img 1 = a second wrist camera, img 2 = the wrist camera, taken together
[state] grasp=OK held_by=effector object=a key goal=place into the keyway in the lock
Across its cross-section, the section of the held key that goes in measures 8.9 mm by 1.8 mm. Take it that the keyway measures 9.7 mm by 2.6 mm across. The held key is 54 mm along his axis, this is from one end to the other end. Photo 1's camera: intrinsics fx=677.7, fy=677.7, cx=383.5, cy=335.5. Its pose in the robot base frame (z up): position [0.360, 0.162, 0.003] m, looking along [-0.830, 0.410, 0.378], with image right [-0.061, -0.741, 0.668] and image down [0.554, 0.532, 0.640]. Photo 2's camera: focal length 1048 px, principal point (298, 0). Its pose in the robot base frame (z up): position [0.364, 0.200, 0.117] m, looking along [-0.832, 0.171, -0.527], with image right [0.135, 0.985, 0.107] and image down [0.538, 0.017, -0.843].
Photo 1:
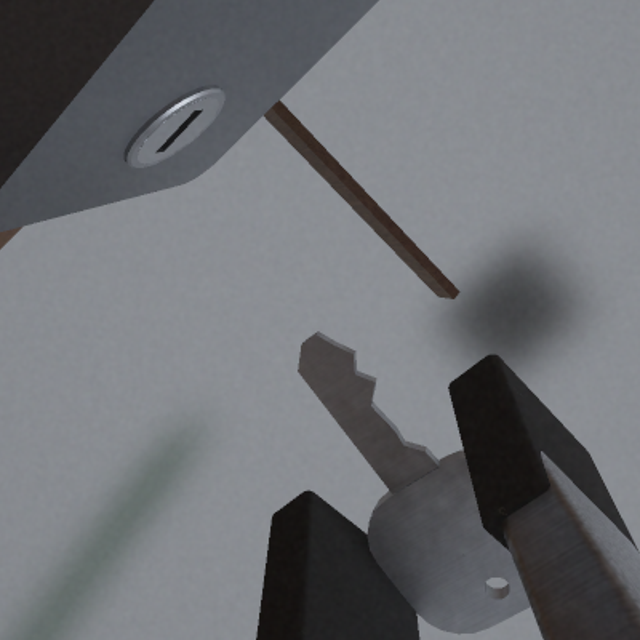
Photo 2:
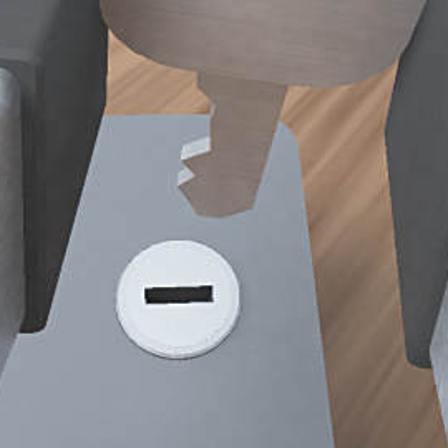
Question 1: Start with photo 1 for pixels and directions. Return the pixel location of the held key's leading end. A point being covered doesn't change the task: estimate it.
(309, 337)

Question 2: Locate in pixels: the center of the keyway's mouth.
(178, 131)

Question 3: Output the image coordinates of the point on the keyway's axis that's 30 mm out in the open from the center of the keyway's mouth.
(304, 288)

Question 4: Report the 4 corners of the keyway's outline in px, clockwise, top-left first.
(194, 110), (203, 109), (163, 151), (154, 152)

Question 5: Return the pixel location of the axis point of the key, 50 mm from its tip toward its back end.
(501, 589)

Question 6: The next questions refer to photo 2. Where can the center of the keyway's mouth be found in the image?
(179, 295)

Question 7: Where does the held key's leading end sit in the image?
(210, 210)

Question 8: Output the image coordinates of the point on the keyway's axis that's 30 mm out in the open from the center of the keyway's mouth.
(193, 187)

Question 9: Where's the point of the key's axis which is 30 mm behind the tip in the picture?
(248, 47)

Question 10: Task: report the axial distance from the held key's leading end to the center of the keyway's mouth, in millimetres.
36 mm

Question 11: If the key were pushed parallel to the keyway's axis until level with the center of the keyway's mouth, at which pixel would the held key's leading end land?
(188, 338)

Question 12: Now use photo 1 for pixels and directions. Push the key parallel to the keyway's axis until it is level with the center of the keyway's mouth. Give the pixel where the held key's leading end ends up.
(149, 139)

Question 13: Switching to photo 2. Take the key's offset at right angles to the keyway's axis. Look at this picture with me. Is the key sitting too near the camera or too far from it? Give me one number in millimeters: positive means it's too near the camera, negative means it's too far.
+6 mm

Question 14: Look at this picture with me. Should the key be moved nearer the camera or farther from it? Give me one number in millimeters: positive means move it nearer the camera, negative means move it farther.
-6 mm

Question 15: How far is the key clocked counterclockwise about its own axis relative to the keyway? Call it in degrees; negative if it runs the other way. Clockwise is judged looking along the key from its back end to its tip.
-8.5

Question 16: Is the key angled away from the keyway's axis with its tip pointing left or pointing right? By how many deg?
left, 2.0 degrees

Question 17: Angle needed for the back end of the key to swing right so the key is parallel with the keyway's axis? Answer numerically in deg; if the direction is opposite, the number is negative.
-2.0
